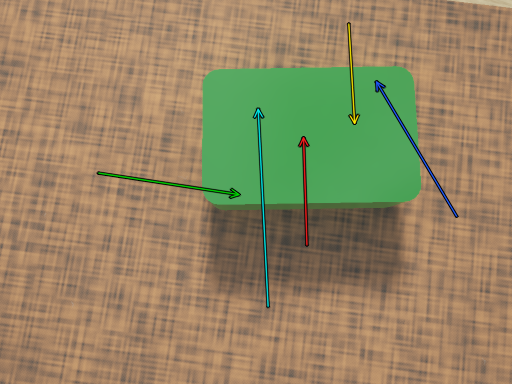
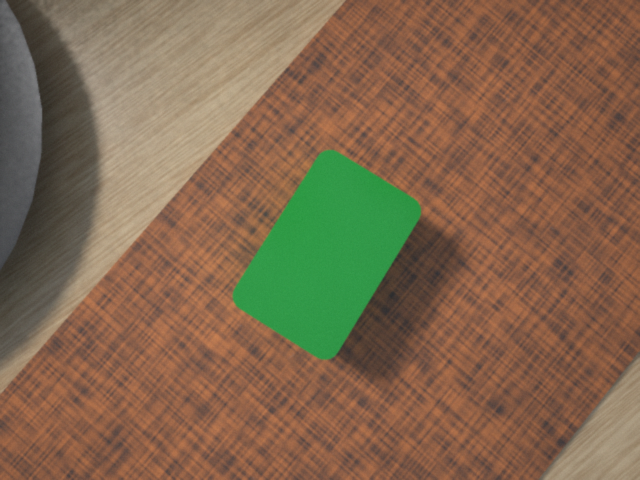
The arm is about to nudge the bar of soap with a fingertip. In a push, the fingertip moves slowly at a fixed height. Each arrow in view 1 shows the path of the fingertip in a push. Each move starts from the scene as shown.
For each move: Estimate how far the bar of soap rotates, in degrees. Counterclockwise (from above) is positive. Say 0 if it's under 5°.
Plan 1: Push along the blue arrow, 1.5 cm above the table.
21
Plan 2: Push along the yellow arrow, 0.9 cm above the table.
-20
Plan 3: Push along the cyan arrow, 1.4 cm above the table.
-47
